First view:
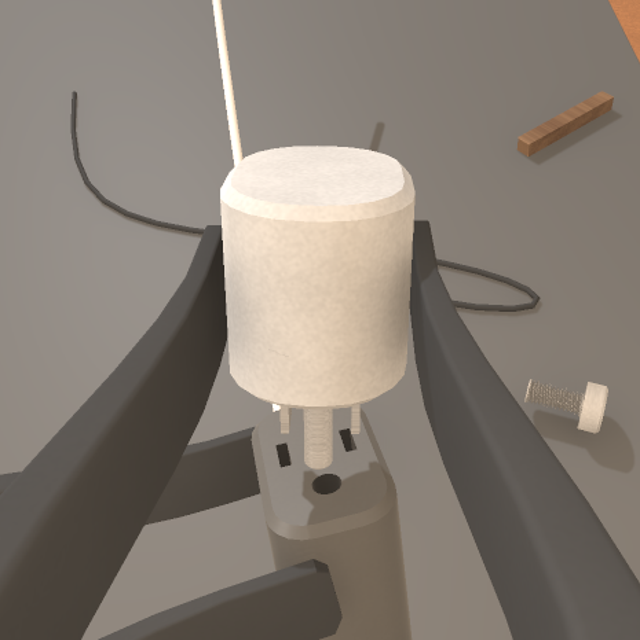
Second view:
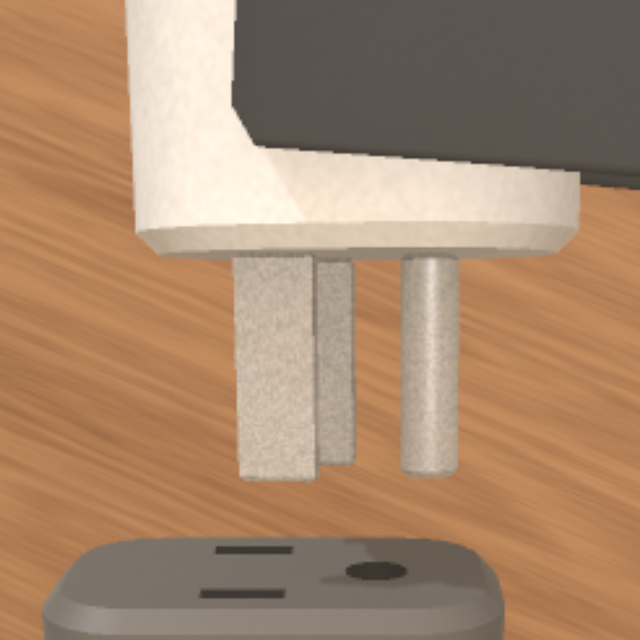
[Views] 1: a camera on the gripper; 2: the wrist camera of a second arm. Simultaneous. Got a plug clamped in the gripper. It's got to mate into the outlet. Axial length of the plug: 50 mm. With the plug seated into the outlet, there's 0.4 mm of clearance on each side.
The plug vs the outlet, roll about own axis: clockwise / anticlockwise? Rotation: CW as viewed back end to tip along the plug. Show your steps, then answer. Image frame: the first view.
Across its tip, its midline runs from (279, 441) to (359, 442)
Matched to the outlet, that would run from (280, 446) to (358, 436)
So it's rolled about 13° clockwise
Final answer: Clockwise
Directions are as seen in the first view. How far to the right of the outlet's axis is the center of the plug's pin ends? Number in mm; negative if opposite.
+0.4
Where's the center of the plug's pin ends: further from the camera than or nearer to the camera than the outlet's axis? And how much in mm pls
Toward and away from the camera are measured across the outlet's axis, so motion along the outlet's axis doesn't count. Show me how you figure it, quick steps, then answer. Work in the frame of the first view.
The first view: tip at (319, 441), outlet at (320, 463)
The second view: tip at (359, 473), outlet at (308, 570)
Let g be the gap along the axis, d the offset away from the first view's camera, and s the offset to the right in the first view
s ≈ 0.4 mm
In the first view it looks 3.8 mm out along the axis: 0.78 g + 0.63 d = 3.8
In the second view it looks 4.5 mm across the axis (right is positive): -0.99 d + 0.13 s = 4.5
Solving: g = 8.5 mm, d = -4.5 mm
Final answer: Nearer, 4.5 mm
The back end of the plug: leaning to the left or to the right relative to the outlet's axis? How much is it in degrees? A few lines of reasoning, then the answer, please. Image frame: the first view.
Tip at (319, 441)
30 mm back along its center line: (319, 289)
If it were straight, that would be at (296, 293)
The difference has a component of 22.9 px to the right
At about 6.19 px/mm, that's 22.9 / 6.19 = 3.7 mm
Its back end leans asin(3.7 / 30) = 7° that way, so its tip points to the left
Final answer: Right, 7°
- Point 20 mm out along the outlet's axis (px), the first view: (307, 374)
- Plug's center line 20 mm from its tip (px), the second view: (358, 222)
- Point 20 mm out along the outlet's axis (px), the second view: (303, 333)
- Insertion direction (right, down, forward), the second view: [0.00, 0.93, 0.38]
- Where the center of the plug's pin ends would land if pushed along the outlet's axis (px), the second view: (360, 570)
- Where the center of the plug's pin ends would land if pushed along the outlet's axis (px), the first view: (325, 478)
